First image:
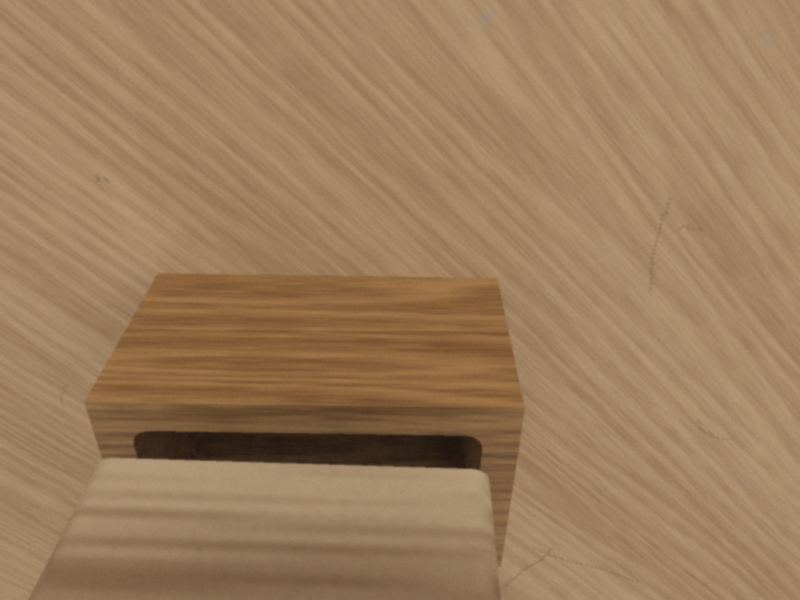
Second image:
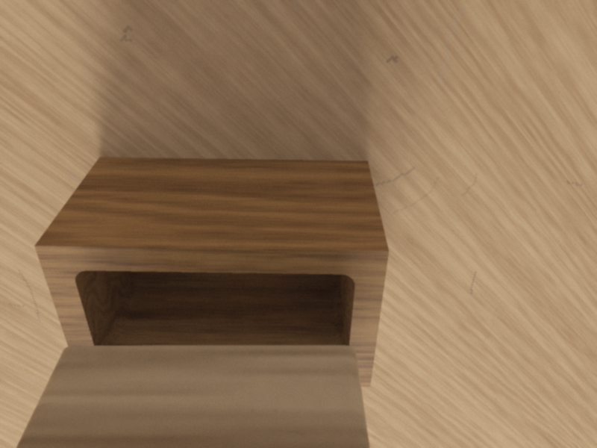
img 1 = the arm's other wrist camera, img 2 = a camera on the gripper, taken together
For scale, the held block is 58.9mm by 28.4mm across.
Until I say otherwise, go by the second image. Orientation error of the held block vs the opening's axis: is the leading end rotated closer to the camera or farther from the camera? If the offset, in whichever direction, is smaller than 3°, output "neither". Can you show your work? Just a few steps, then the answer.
If it were straight, the held block would be seen about 52° from end-on
It's seen about 52° from end-on
Its tail end leans 52 - 52 = 0°
=> neither

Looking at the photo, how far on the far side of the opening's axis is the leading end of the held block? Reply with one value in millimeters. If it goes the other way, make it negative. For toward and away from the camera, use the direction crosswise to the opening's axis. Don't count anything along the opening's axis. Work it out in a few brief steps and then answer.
The second image: leading end at [214, 392], opening at [219, 323]
The first image: leading end at [297, 525], opening at [311, 492]
Let g be the gap along the axis, d the offset away from the second image's camera, and s the offset to the right in the second image
s ≈ 1.7 mm
In the second image it looks 14.4 mm out along the axis: 0.71 g + 0.71 d - 0.01 s = 14.4
In the first image it looks 5.3 mm out along the axis: 0.76 g - 0.65 d - 0.03 s = 5.3
Solving: g = 13.2 mm, d = 7.1 mm
=> +7.1

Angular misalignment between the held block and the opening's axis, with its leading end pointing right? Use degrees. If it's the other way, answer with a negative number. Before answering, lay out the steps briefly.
Leading end at [214, 392]
10 mm back along its center line: [208, 433]
If it were straight, that would be at [207, 433]
The difference has a component of 1.0 px right
At about 5.09 px/mm, that's 1.0 / 5.09 = 0.2 mm
Its tail end leans asin(0.2 / 10) = 1° that way, so its leading end points left
=> -1
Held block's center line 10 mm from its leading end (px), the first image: [287, 581]
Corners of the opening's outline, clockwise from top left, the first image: [129, 430], [483, 435], [471, 546], [160, 541]
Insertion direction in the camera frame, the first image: [0.01, -0.56, 0.83]
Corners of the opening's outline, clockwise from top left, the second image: [71, 270], [356, 274], [346, 369], [100, 365]
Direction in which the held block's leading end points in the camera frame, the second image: [-0.01, -0.55, 0.83]
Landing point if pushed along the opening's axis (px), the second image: [222, 346]
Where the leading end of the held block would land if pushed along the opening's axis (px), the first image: [307, 463]
